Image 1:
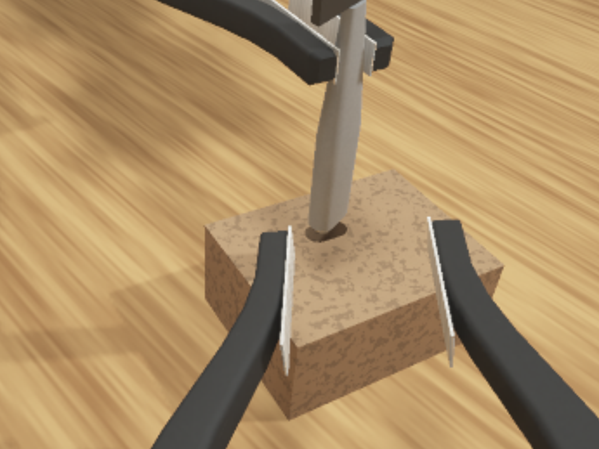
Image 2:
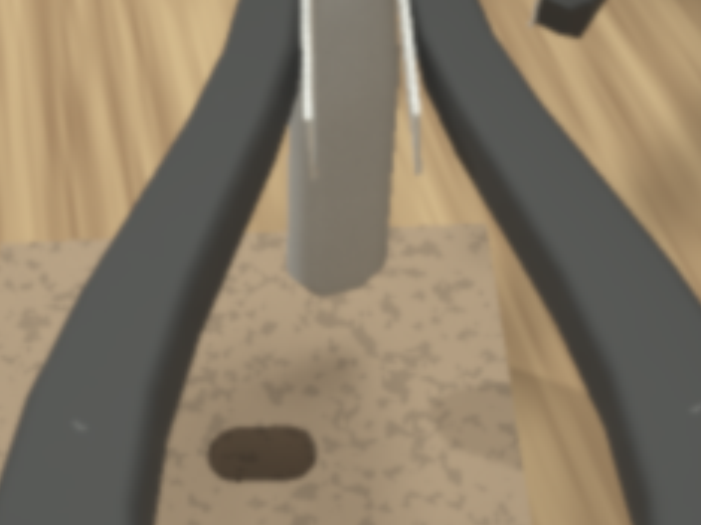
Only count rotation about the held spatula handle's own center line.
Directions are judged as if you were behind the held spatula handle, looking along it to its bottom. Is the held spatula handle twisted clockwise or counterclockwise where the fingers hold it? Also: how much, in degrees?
20° counterclockwise
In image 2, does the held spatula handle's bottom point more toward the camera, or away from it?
Away
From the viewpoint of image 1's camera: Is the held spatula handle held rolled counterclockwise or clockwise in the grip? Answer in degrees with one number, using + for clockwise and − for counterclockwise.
-20
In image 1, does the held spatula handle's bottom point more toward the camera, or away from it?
Away
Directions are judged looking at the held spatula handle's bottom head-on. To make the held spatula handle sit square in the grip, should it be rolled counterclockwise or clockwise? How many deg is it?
20° counterclockwise
